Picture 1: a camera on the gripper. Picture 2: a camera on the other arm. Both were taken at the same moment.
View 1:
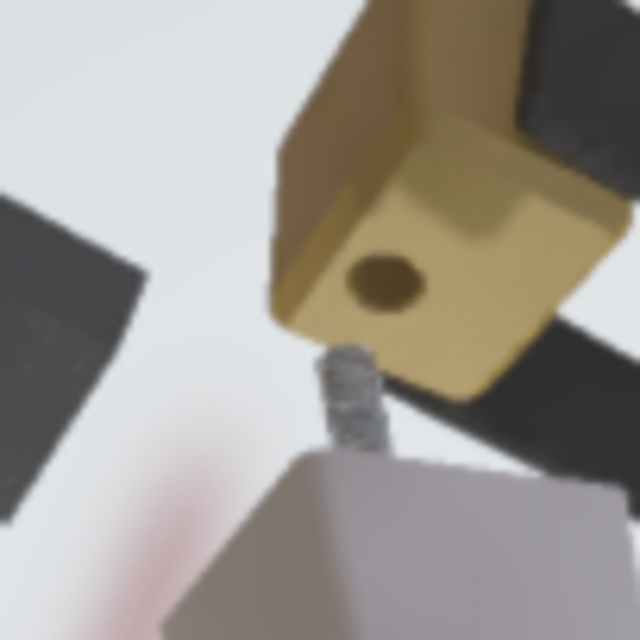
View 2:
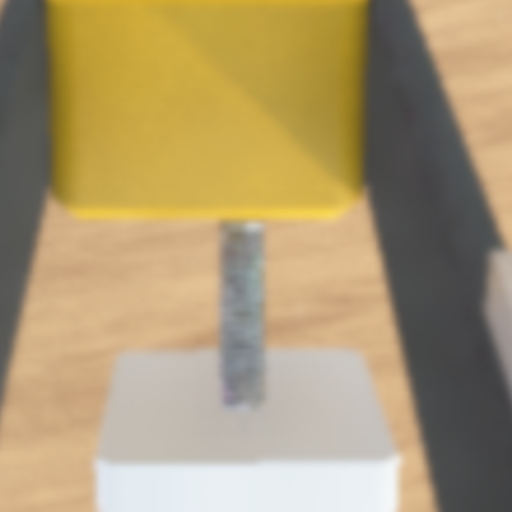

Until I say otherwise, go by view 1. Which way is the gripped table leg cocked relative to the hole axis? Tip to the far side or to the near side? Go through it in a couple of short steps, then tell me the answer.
If it were straight, the gripped table leg would be seen about 49° from end-on
It's seen about 56° from end-on
Its rear end leans 56 - 49 = 7° to the far side, so its tip points to the near side
=> Near side
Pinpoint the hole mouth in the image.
[385, 284]
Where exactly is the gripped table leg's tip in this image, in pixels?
[343, 360]
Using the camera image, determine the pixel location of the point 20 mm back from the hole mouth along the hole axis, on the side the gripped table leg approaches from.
[381, 445]
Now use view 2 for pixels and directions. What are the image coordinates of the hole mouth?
[231, 152]
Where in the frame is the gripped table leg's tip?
[241, 218]
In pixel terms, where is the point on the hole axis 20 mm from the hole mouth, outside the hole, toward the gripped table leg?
[231, 304]
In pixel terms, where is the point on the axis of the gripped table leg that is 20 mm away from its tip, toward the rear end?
[242, 382]
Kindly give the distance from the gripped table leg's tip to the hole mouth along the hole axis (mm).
10.5
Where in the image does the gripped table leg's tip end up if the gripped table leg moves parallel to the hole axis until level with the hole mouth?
[241, 139]
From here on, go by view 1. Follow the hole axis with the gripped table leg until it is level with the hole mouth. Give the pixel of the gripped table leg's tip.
[346, 278]
